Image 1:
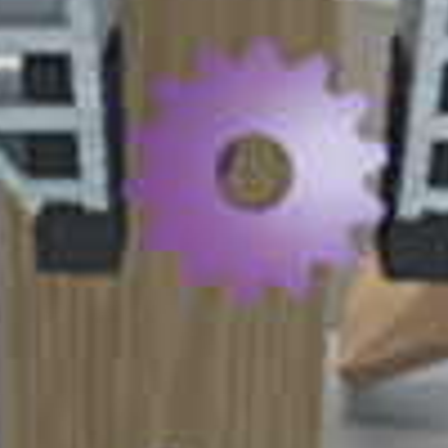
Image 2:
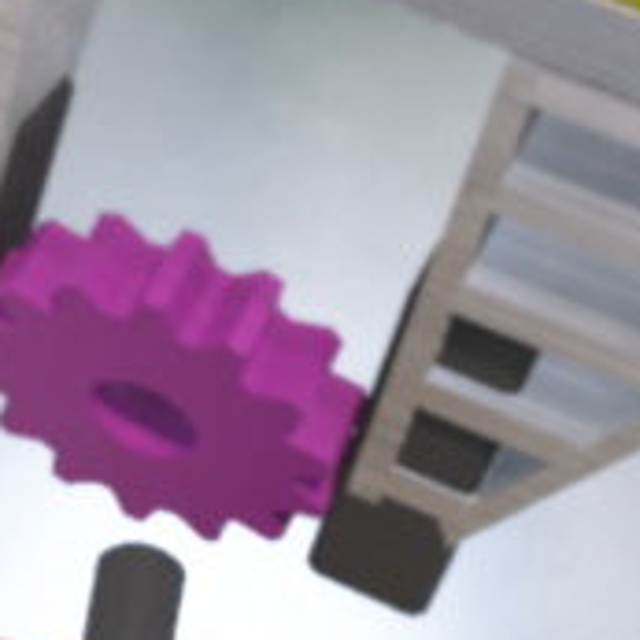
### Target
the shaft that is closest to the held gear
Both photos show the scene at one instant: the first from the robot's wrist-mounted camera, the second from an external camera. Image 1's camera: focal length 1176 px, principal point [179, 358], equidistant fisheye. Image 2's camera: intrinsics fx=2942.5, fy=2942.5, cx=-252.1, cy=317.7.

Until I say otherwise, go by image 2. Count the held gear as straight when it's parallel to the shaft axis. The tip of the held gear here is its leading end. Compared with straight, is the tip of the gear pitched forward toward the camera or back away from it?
The tip is pitched back away from the camera.
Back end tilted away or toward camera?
toward
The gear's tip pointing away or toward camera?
away
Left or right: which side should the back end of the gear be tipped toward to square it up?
Left
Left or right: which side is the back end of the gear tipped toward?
Right
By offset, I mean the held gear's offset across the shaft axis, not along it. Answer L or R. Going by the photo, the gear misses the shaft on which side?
L
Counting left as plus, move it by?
-1.9 mm
